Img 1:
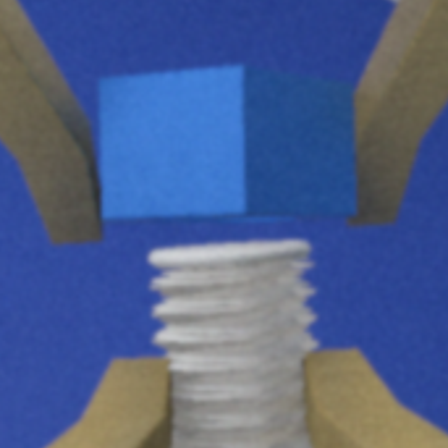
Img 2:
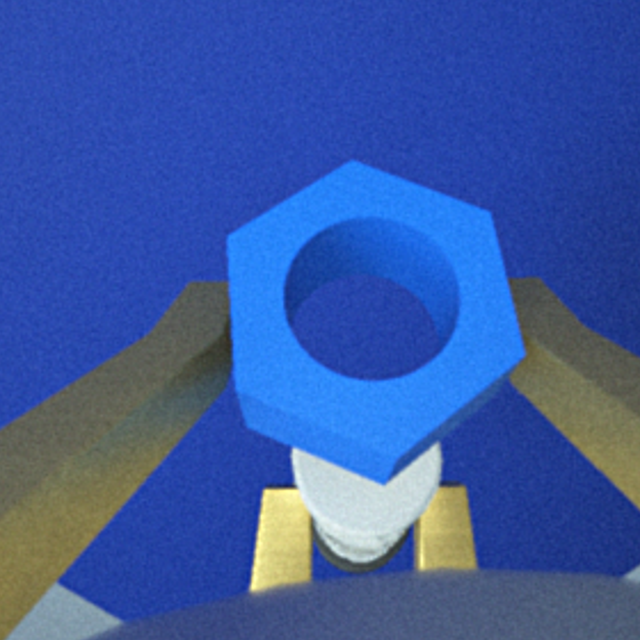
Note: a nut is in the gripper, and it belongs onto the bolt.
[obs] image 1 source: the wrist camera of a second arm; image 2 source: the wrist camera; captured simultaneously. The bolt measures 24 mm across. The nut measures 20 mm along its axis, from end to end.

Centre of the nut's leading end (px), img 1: (223, 220)
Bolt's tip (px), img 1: (230, 246)
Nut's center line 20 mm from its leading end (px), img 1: (220, 96)
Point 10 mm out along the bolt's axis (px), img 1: (225, 177)
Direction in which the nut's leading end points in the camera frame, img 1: [0.02, 1.00, 0.01]
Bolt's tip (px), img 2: (367, 456)
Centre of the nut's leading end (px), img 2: (363, 343)
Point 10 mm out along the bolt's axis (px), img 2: (369, 444)
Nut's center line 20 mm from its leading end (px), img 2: (372, 295)
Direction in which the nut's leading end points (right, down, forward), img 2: [-0.08, 0.49, 0.87]
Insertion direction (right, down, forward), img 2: [-0.04, 0.45, 0.89]
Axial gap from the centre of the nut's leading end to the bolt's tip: 4 mm
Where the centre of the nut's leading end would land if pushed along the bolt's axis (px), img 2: (363, 350)
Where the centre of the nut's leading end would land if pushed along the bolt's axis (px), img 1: (224, 242)

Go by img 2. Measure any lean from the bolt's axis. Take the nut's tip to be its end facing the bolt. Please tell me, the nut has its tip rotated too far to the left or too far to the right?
Too far to the left.

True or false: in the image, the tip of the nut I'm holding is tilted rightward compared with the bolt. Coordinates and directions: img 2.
False

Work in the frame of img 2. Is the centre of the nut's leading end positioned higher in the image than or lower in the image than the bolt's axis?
Higher

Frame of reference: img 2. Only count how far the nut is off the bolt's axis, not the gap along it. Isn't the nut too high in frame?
Yes

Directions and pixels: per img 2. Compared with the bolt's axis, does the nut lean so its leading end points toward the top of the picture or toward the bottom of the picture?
Down

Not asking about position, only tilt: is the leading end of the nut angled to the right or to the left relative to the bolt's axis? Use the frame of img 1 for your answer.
Left

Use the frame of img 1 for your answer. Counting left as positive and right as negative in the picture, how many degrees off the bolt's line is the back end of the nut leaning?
-2.4°

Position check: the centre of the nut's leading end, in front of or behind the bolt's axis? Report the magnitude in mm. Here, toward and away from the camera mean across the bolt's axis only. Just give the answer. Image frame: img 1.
Behind, 17 mm
